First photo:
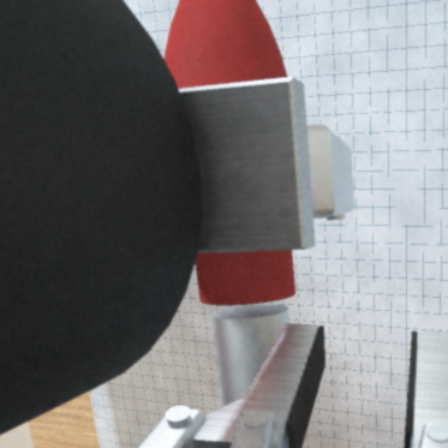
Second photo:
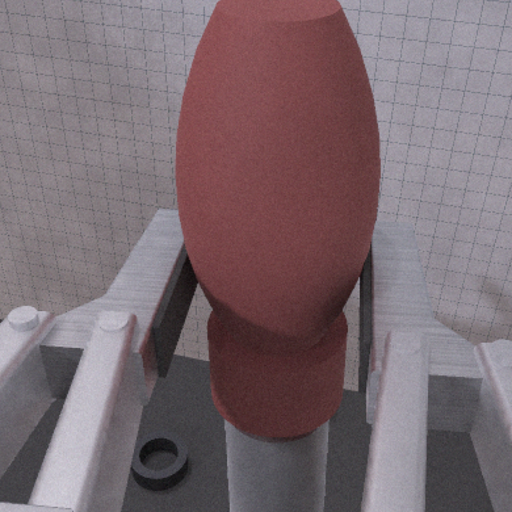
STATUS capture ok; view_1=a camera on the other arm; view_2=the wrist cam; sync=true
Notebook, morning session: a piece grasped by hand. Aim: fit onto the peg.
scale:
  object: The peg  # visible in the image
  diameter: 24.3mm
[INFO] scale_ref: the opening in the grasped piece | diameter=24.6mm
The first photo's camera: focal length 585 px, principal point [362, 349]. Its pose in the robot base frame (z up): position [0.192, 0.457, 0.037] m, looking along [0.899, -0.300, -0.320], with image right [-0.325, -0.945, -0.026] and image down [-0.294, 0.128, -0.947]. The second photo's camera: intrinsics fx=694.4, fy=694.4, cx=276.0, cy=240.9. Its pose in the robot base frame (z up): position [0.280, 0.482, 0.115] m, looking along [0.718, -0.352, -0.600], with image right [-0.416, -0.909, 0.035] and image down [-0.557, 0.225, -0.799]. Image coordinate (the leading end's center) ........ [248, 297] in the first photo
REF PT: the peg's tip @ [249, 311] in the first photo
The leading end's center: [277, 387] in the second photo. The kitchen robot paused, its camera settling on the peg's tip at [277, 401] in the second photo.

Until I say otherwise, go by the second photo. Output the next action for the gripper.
It's lined up and straight, so push it straight on.
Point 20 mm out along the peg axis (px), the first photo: [243, 247]
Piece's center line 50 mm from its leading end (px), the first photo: [231, 128]
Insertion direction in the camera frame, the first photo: [0.05, 0.97, 0.25]
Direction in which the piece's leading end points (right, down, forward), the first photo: [0.05, 0.97, 0.25]
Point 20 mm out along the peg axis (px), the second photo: [277, 334]
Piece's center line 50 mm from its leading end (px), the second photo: [277, 192]
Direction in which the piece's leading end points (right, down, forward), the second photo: [0.00, 0.84, 0.54]
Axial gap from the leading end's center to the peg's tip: 0.0045 m
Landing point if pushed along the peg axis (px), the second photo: [277, 401]
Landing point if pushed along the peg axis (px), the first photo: [249, 311]
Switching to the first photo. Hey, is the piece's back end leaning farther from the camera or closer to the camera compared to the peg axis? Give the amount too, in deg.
0°
